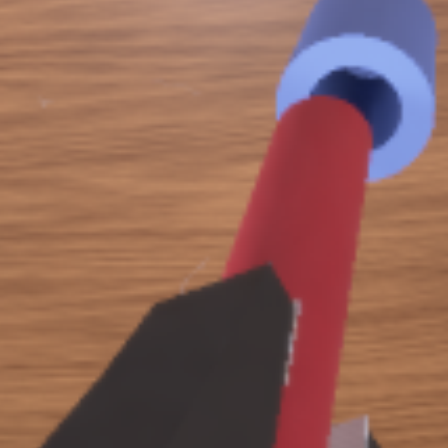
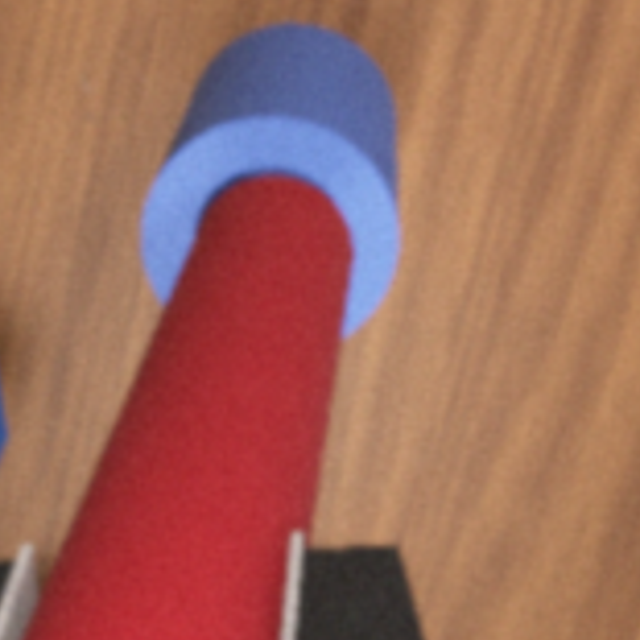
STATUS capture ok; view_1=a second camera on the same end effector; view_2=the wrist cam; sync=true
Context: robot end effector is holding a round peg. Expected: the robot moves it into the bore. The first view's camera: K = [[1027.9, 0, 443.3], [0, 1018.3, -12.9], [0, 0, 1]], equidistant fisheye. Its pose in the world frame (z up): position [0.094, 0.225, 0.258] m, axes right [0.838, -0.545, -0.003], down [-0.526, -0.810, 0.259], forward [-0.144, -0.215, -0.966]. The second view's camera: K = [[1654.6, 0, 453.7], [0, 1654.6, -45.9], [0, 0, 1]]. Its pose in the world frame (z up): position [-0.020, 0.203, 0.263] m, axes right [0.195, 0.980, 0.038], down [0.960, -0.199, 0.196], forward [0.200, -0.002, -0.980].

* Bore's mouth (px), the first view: [354, 110]
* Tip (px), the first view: [323, 140]
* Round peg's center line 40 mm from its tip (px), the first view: [290, 270]
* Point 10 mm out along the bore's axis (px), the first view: [349, 132]
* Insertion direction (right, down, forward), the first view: [0.00, -0.26, 0.97]
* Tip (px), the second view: [274, 252]
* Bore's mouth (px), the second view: [270, 239]
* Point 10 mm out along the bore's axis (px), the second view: [263, 274]
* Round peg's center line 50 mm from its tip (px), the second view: [203, 500]
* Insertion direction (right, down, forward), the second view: [-0.04, -0.20, 0.98]
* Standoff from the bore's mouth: 13 mm
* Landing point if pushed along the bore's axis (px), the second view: [282, 207]
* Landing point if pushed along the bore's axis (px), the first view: [331, 110]
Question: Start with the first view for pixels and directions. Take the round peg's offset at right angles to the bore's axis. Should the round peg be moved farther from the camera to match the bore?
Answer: No
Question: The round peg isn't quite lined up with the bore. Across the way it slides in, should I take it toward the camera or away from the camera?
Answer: toward
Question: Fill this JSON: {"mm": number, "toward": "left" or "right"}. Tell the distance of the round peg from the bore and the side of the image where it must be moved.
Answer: {"mm": 4, "toward": "right"}
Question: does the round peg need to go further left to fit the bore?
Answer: no
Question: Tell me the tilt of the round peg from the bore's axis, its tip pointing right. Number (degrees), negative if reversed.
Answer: -1
